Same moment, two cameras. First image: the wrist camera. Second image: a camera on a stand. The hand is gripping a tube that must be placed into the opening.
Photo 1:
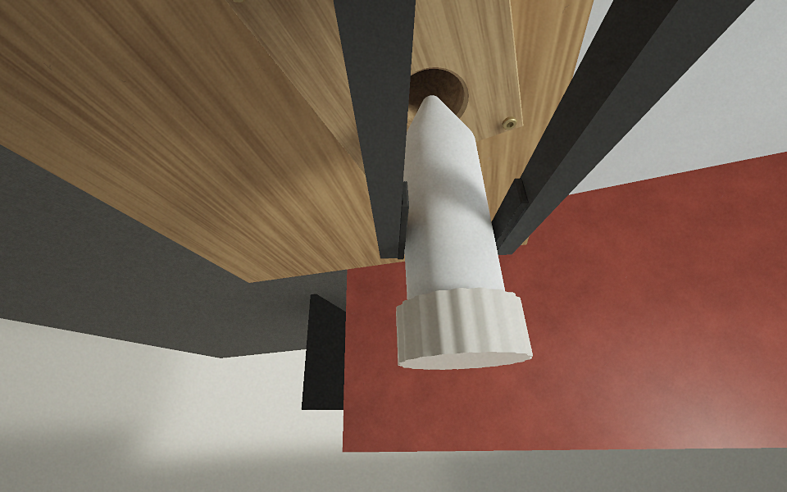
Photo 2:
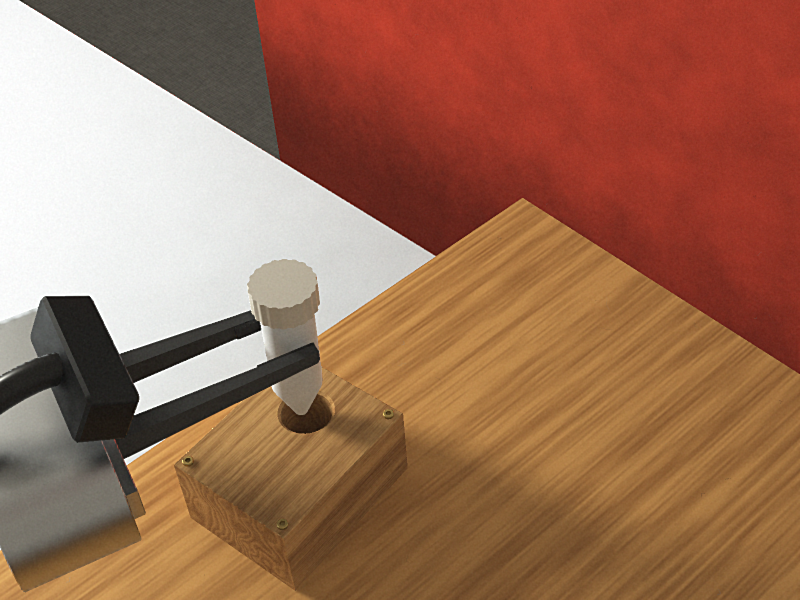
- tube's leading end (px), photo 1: (430, 102)
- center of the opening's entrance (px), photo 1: (429, 104)
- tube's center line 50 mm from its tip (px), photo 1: (444, 211)
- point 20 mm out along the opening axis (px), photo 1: (434, 141)
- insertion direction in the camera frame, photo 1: [-0.04, -0.89, 0.46]
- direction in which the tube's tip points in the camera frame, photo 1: [-0.03, -0.89, 0.45]
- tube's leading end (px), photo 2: (301, 410)
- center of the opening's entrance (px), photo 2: (306, 411)
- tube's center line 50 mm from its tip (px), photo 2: (292, 347)
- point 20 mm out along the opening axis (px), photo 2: (302, 387)
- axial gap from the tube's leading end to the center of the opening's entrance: 2.3 mm
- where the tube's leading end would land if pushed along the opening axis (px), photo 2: (301, 412)
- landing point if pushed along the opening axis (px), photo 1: (430, 98)

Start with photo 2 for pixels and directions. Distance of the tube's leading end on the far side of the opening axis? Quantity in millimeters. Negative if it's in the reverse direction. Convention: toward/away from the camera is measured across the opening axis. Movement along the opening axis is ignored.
-0.6

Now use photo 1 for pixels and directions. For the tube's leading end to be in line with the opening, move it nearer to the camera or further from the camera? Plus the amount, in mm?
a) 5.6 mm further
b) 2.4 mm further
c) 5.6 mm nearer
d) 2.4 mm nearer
b

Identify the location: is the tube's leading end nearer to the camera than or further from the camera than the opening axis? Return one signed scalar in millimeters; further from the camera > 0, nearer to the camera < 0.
-2.4

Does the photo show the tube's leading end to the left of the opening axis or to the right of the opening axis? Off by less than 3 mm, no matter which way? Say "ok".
ok

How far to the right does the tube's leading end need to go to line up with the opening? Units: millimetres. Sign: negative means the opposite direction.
-0.7
